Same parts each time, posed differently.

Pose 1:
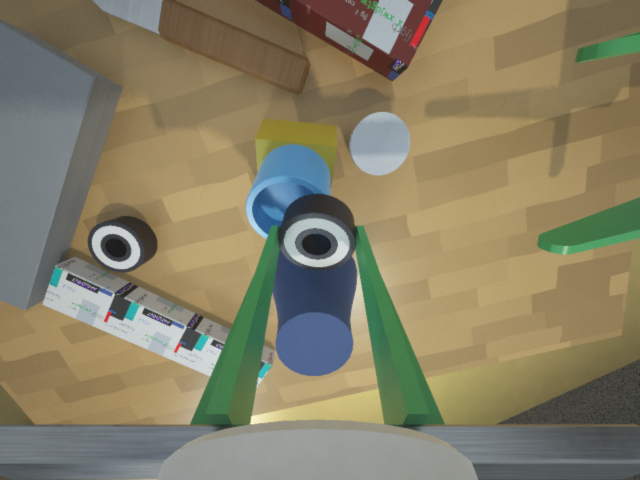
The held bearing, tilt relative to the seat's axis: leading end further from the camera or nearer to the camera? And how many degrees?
0°
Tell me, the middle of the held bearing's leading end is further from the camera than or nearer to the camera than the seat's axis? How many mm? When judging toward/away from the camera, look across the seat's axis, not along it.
further, 1.9 mm
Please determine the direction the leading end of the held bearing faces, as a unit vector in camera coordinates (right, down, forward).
[0.07, -0.65, 0.76]

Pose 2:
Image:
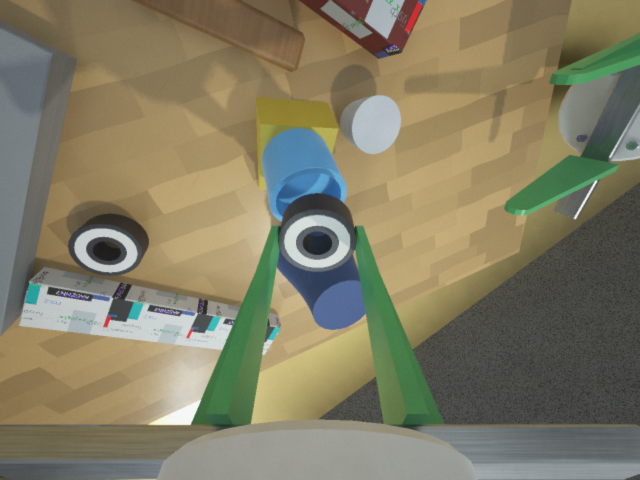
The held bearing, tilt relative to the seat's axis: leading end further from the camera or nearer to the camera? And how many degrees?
further, 19°
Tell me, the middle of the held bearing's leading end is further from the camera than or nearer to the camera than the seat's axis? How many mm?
0.0 mm
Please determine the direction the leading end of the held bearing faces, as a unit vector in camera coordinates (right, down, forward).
[0.00, -0.58, 0.81]

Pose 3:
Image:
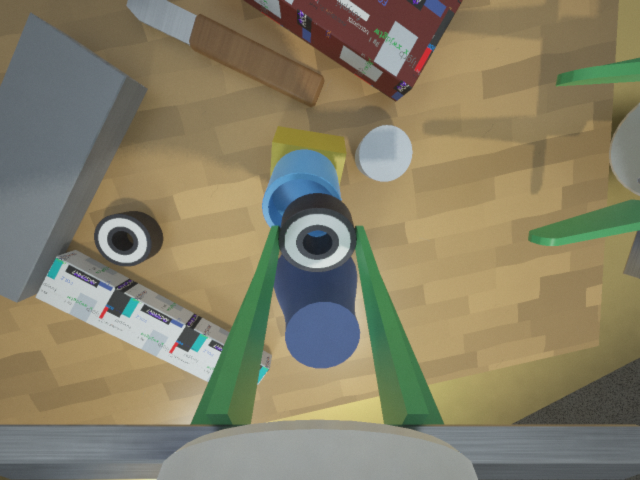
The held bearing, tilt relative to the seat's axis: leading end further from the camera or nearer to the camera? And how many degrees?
further, 2°
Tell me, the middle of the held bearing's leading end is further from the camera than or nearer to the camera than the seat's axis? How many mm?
further, 1.2 mm
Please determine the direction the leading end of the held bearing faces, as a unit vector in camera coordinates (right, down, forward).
[-0.02, -0.55, 0.83]

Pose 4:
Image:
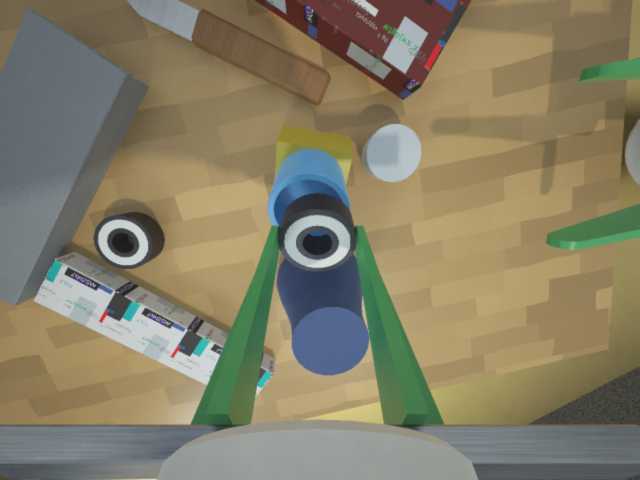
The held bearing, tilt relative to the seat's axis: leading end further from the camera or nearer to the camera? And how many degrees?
0°
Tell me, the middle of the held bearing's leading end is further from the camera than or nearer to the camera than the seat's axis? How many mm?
further, 2.8 mm
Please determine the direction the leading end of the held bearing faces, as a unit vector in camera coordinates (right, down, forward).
[0.00, -0.58, 0.81]

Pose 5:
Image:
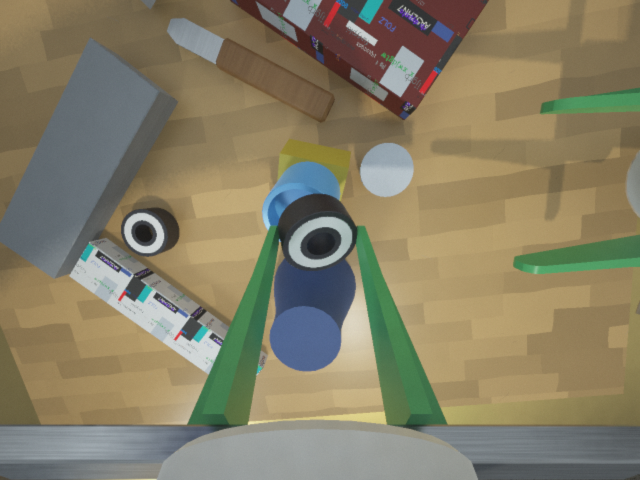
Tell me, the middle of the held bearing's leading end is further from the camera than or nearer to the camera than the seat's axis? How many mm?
nearer, 8.8 mm
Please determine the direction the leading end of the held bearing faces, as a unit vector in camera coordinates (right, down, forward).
[-0.25, -0.62, 0.75]
